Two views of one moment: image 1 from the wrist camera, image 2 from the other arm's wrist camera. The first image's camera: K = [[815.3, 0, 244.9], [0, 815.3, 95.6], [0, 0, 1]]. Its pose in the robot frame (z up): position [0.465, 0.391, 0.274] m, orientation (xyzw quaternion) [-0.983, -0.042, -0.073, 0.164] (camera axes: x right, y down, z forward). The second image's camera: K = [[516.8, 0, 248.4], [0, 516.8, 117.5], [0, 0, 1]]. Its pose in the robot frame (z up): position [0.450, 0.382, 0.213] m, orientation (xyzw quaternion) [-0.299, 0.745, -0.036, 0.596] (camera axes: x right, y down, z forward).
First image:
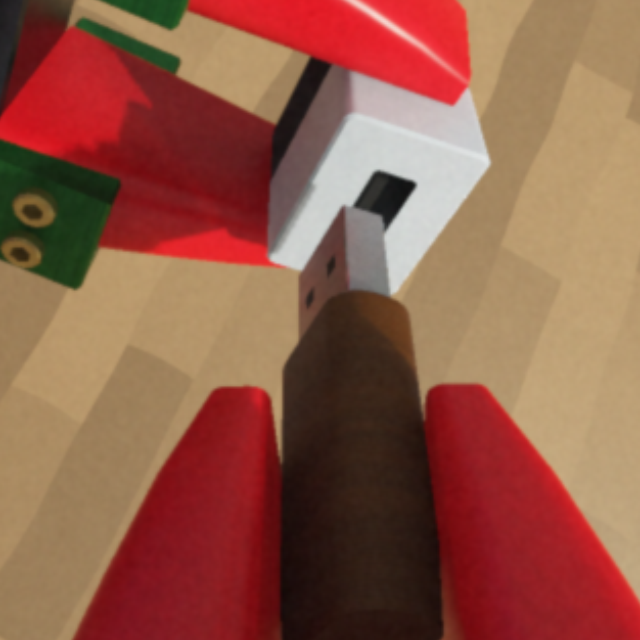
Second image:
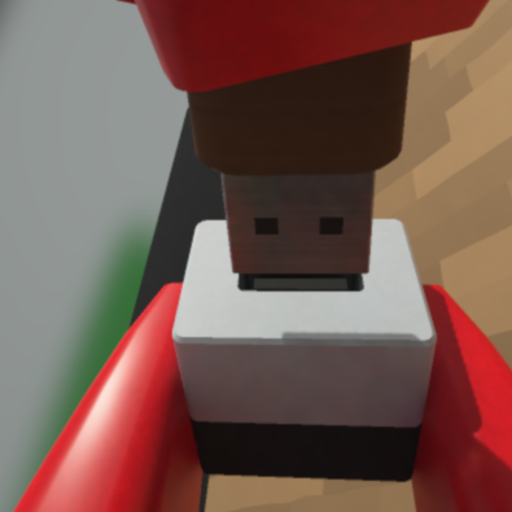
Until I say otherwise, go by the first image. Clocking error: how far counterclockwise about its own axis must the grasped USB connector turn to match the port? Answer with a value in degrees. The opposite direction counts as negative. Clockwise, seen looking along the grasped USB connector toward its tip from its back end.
0
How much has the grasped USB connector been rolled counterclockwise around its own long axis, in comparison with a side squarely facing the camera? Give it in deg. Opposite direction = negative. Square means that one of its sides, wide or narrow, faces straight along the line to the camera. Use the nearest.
-26
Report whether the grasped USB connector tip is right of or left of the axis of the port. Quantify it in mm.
3.9 mm left
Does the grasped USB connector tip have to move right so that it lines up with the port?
Yes
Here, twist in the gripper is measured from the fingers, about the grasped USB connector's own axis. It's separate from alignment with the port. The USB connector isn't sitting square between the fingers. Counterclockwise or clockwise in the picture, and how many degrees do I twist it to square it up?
Counterclockwise, 26°
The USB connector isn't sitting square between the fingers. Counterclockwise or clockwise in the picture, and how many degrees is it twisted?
Clockwise, 26°
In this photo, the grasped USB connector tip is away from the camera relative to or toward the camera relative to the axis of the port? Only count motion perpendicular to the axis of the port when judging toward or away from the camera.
Toward
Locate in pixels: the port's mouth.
(372, 214)
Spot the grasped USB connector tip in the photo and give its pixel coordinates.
(338, 246)
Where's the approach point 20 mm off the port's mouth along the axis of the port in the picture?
(387, 366)
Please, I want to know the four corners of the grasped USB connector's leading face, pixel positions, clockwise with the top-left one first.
(342, 202), (383, 214), (335, 286), (297, 275)
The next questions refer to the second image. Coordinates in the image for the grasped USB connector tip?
(299, 256)
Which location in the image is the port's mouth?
(299, 271)
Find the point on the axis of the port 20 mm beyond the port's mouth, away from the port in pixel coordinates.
(295, 103)
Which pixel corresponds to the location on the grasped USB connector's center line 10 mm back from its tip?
(297, 167)
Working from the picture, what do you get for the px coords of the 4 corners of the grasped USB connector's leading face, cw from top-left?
(236, 239), (363, 239), (369, 275), (231, 275)
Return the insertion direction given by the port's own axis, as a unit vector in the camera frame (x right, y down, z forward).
[0.07, 0.87, 0.50]
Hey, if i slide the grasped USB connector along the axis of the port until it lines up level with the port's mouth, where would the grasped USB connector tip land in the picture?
(300, 305)
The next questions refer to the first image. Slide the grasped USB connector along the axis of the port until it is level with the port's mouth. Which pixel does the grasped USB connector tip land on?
(336, 203)
